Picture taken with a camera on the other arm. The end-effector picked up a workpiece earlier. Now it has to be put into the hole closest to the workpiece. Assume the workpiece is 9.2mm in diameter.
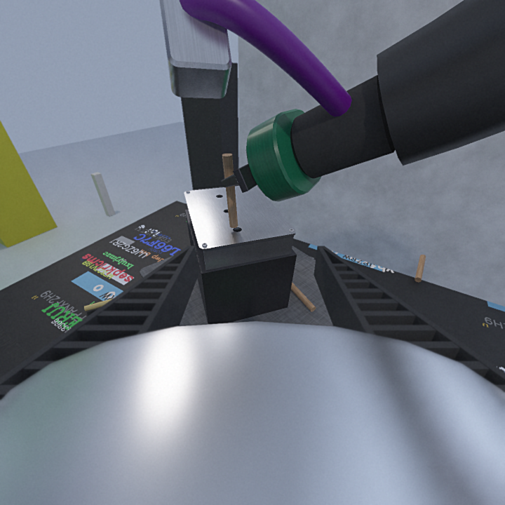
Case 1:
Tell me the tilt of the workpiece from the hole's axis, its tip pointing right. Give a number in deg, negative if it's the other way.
+3

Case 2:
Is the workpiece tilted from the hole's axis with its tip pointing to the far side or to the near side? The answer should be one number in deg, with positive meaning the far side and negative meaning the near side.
0

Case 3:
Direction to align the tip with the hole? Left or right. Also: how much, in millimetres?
right, 4 mm

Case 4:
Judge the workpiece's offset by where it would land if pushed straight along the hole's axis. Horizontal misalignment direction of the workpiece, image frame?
left

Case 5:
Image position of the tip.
(233, 225)

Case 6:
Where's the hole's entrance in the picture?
(237, 229)

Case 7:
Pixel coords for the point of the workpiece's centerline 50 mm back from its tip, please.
(229, 181)

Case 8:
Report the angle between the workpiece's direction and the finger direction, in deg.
64°

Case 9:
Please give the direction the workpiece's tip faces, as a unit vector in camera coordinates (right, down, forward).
[0.03, 0.79, 0.61]

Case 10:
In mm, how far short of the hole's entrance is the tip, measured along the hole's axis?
5 mm

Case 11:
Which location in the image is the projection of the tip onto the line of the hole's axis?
(237, 225)

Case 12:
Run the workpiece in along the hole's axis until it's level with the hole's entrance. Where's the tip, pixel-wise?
(234, 229)
